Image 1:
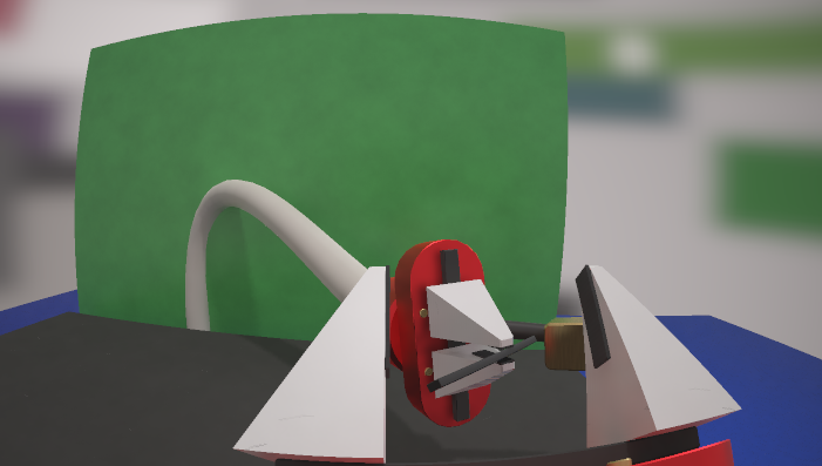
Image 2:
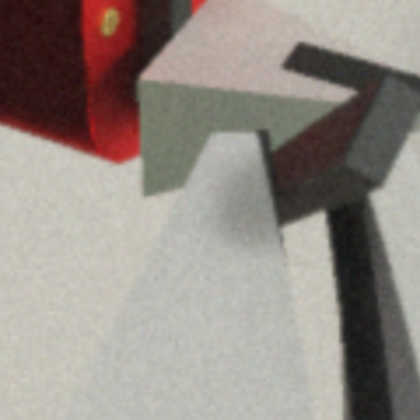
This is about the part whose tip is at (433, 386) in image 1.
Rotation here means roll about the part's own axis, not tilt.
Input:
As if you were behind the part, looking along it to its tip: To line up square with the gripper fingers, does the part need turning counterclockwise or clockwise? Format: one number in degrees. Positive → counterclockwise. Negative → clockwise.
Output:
29
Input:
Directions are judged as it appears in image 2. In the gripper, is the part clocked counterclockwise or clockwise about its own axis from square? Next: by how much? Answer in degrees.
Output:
Clockwise, 29°
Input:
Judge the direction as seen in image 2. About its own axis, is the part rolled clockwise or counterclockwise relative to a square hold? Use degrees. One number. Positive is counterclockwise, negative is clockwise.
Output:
-29
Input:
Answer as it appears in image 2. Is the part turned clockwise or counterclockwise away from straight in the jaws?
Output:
Clockwise
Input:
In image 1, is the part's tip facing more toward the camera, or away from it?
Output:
Toward
